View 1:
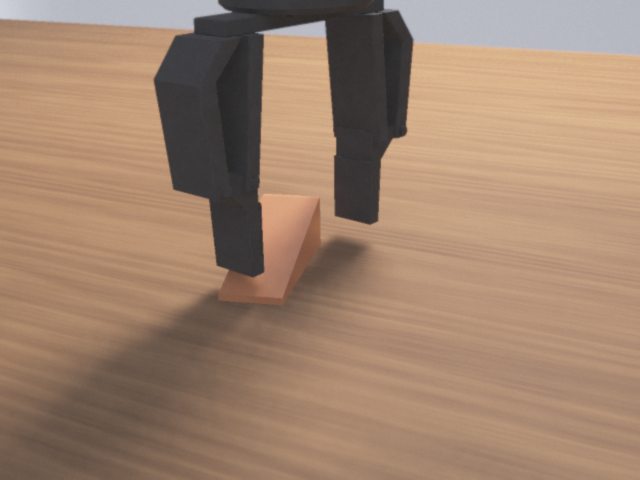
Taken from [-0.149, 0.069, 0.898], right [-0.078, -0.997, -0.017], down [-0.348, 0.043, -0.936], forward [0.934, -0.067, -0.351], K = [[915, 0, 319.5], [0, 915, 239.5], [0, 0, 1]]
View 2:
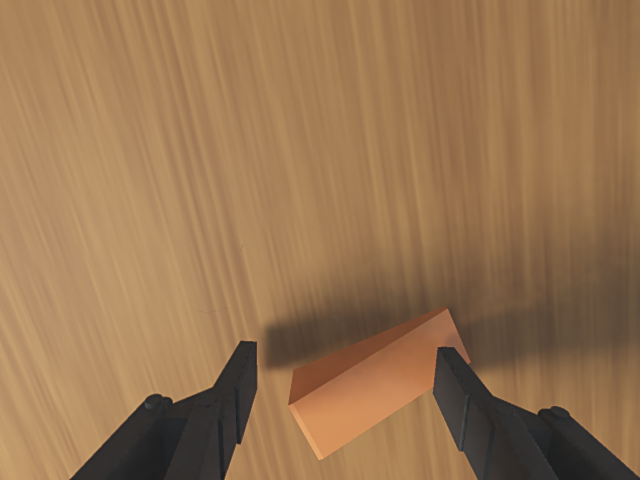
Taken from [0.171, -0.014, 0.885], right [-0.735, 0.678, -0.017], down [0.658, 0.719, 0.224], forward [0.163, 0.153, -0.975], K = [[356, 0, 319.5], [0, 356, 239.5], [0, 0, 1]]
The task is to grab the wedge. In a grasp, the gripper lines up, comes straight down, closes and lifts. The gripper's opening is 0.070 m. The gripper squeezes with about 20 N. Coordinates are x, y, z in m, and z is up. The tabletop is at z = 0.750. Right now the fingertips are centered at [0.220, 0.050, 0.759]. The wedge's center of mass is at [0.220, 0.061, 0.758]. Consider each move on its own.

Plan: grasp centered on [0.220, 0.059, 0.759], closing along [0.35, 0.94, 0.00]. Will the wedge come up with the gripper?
Yes

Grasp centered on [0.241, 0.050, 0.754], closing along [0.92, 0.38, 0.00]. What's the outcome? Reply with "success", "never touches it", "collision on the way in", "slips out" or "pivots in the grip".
slips out

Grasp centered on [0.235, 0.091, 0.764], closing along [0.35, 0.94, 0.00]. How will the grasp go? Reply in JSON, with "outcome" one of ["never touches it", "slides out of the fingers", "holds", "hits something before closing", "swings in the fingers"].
{"outcome": "hits something before closing"}

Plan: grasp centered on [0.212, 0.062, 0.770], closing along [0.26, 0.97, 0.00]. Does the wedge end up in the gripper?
No.

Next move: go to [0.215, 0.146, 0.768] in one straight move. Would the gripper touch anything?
Yes.

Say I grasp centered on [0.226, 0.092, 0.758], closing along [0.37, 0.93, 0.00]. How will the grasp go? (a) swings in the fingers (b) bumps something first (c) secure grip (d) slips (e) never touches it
b
